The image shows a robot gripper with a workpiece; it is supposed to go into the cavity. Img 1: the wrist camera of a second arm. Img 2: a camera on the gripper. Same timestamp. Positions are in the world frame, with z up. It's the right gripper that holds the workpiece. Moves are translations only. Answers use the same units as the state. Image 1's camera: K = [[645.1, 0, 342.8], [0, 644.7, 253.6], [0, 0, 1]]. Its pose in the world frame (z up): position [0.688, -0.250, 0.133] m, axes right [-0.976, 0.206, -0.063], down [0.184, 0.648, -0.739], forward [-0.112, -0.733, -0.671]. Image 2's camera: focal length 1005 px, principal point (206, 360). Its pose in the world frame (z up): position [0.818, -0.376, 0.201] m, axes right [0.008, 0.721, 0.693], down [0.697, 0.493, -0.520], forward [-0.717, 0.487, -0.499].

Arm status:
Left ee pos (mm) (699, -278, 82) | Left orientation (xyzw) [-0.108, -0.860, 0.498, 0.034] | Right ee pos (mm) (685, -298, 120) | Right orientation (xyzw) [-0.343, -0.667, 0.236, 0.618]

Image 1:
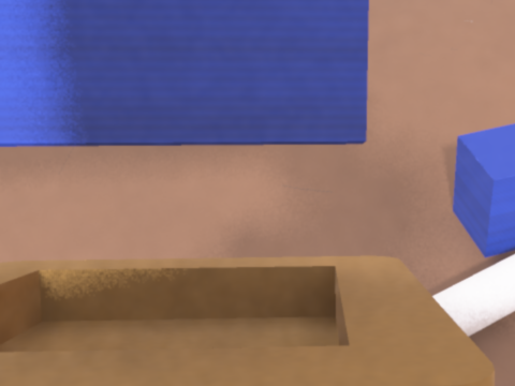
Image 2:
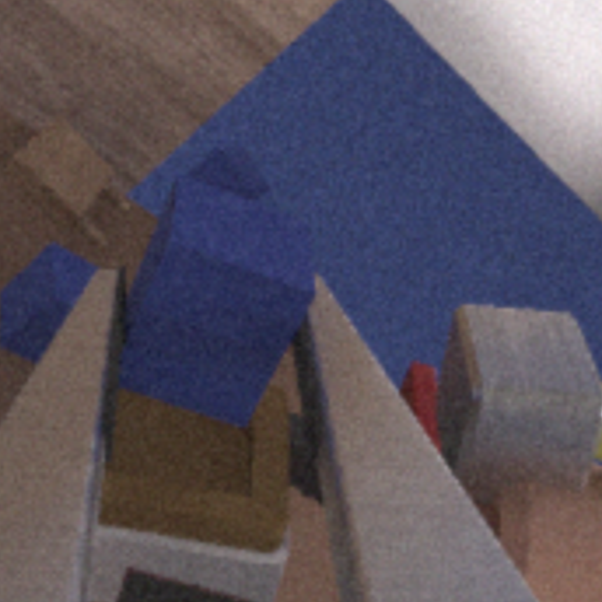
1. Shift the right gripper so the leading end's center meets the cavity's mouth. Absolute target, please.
(690, -290, 111)
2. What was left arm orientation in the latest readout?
[-0.108, -0.860, 0.498, 0.034]
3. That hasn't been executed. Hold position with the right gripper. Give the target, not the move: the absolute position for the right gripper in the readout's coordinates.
(685, -298, 120)
